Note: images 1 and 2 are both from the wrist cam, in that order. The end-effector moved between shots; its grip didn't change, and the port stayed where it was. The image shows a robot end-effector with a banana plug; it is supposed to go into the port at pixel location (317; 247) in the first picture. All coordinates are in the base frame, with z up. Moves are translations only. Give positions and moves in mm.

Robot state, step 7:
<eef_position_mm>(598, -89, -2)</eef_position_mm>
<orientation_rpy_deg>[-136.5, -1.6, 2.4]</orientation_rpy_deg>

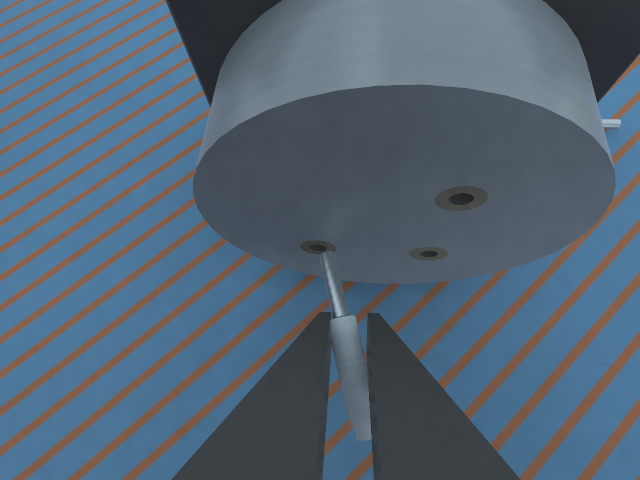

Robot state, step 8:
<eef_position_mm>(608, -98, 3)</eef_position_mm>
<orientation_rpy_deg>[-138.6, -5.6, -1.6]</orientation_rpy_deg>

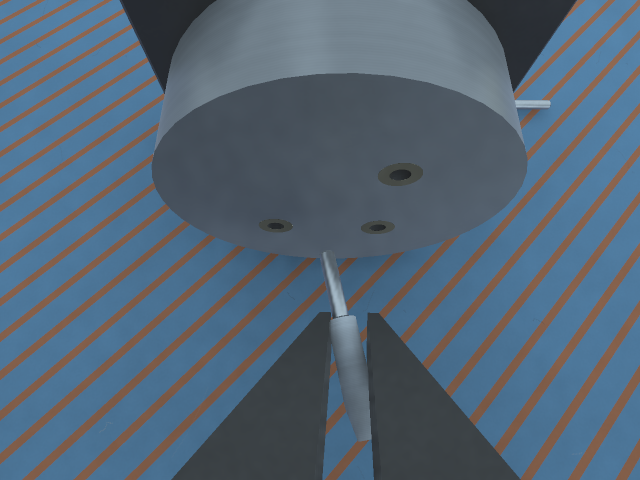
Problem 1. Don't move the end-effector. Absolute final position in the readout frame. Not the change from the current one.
(608, -98, 3)
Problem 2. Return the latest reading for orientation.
[-138.6, -5.6, -1.6]
